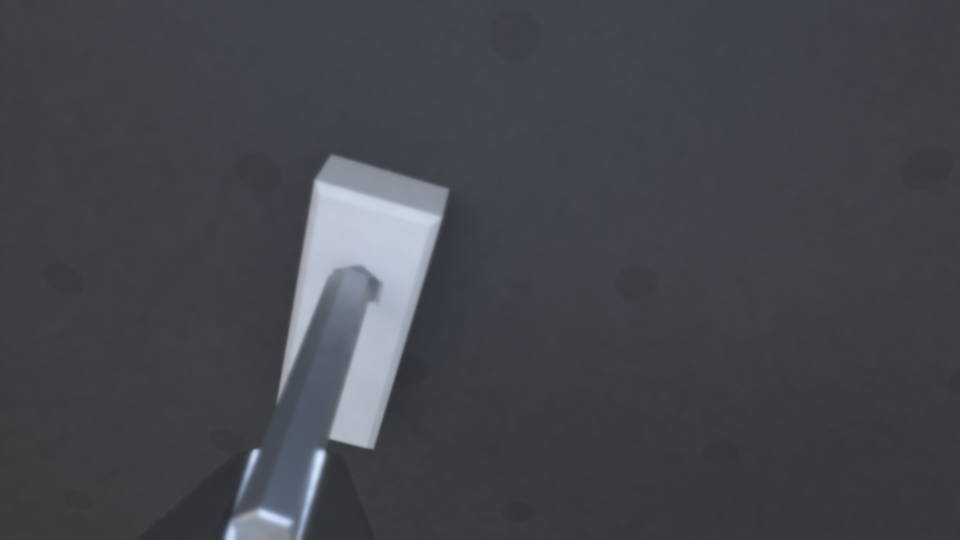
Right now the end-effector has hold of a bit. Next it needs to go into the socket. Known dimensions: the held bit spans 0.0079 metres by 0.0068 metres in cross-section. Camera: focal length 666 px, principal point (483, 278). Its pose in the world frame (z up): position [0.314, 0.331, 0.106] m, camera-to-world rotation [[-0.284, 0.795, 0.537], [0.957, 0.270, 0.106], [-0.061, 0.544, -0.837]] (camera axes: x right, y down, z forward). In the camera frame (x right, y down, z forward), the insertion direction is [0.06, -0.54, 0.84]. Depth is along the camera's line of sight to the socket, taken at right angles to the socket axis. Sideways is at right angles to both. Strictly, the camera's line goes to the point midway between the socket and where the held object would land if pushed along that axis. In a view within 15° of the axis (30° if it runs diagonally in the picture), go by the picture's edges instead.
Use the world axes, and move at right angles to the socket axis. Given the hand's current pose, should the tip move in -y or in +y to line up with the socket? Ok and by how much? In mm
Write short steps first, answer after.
Move right ≈ 1.2 mm, along [0.13, 0.99, 0.00]
Move away from the camera ≈ 1.3 mm, along [0.99, -0.13, 0.00]
y: 1.2 × 0.99 + 1.3 × -0.13 = 1.0 mm
Answer: 1.0 mm +y
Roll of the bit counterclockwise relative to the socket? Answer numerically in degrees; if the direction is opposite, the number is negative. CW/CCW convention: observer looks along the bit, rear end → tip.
16
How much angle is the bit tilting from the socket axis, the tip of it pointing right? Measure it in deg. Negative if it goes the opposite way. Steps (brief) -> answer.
Tip at (350, 284)
30 mm back along its center line: (306, 412)
If it were straight, that would be at (298, 408)
The difference has a component of 8.4 px right
At about 7.63 px/mm, that's 8.4 / 7.63 = 1.1 mm
Its rear end leans asin(1.1 / 30) = 2° that way, so its tip points left
Answer: -2
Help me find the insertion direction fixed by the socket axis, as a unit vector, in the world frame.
[0.00, 0.00, -1.00]
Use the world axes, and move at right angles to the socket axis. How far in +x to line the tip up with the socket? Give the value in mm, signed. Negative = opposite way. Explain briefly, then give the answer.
Move right ≈ 1.2 mm, along [0.13, 0.99, 0.00]
Move away from the camera ≈ 1.3 mm, along [0.99, -0.13, 0.00]
x: 1.2 × 0.13 + 1.3 × 0.99 = 1.4 mm
Answer: 1.4
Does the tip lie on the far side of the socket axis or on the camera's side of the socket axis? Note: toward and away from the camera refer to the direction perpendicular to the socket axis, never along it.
camera's side
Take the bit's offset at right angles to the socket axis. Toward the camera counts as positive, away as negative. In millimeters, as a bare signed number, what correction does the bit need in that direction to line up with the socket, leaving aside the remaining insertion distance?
-1.3
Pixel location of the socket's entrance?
(355, 288)
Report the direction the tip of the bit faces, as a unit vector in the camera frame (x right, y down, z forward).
[0.03, -0.56, 0.83]
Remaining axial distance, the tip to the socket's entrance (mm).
1.1 mm
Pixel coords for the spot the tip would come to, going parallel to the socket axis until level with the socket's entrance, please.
(351, 280)
